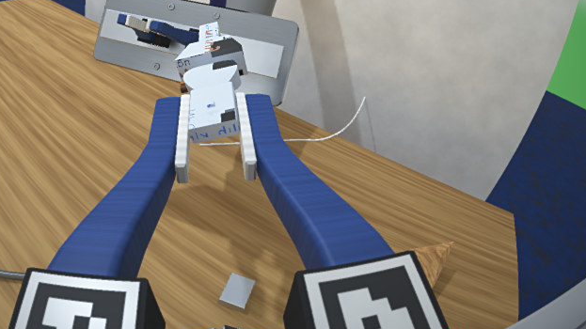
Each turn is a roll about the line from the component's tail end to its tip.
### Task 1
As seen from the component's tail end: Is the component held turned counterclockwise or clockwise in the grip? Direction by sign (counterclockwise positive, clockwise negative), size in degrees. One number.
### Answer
+12.3
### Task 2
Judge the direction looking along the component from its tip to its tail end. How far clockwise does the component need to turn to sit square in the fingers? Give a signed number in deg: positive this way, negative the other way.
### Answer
-12.3
